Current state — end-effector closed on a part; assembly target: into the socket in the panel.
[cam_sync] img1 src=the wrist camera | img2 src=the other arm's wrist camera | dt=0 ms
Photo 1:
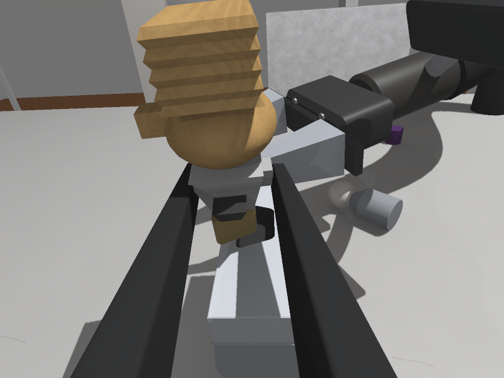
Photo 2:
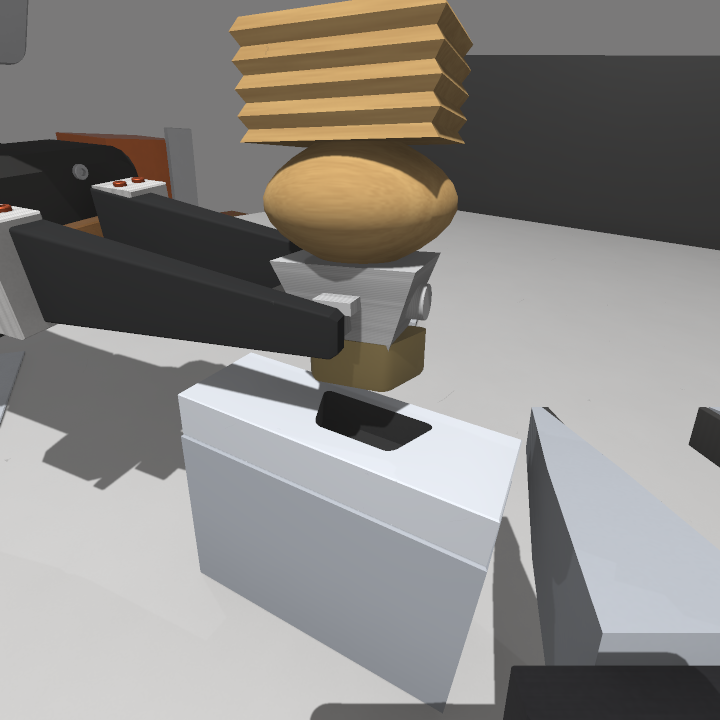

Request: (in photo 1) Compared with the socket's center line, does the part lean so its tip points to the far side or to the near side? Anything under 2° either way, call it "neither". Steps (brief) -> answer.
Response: If it were straight, the part would be seen about 54° from end-on
It's seen about 48° from end-on
Its back end leans 54 - 48 = 6° to the near side, so its tip points to the far side
Final answer: far side
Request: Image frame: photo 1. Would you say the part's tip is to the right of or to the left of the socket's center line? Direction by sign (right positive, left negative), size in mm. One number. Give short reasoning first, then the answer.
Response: Tip at (237, 216), socket at (256, 223)
Gap along the axis ≈ 9.0 mm
Pushed straight in, it lands at (238, 232)
Its miss has a component of 18.1 px left
Scale that way ≈ 2.13 px/mm
Offset = 18.1 / 2.13 = 8.5 mm
Final answer: -8.5
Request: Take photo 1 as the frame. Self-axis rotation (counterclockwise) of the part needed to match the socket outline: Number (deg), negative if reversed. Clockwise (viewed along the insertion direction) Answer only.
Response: -5
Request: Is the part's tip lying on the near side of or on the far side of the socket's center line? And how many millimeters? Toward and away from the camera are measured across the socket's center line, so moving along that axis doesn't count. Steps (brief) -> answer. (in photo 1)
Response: Photo 1: tip at (237, 216), socket at (256, 223)
Photo 2: tip at (359, 374), socket at (365, 421)
Let g be the gap along the axis, d the offset away from photo 1's camera, and s the offset to the right in photo 1
s ≈ -8.5 mm
In photo 1 it looks 3.5 mm out along the axis: 0.79 g + 0.61 d + 0.02 s = 3.5
In photo 2 it looks -2.9 mm across the axis (right is positive): 0.96 d - 0.28 s = -2.9
Solving: g = 8.9 mm, d = -5.5 mm
Final answer: near side, 5.5 mm
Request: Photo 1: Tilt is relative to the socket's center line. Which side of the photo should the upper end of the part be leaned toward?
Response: The right.
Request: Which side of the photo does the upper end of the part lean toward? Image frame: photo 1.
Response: The left.
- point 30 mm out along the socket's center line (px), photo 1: (252, 167)
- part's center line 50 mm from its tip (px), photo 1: (219, 110)
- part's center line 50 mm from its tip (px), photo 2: (358, 183)
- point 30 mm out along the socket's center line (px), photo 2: (375, 319)
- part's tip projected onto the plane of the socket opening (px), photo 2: (357, 401)
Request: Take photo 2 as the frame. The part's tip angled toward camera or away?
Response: toward
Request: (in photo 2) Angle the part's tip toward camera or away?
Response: away
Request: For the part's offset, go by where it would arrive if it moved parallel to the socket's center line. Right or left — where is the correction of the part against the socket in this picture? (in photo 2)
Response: Right
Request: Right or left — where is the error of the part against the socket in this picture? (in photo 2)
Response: Left
